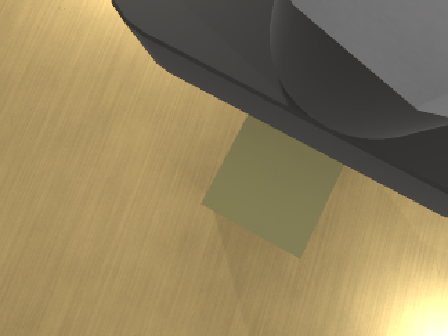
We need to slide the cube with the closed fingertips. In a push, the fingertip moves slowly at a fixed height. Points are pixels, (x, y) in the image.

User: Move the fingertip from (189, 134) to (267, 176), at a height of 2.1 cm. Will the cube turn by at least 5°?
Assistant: No

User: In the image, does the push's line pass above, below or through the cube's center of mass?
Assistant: Through it
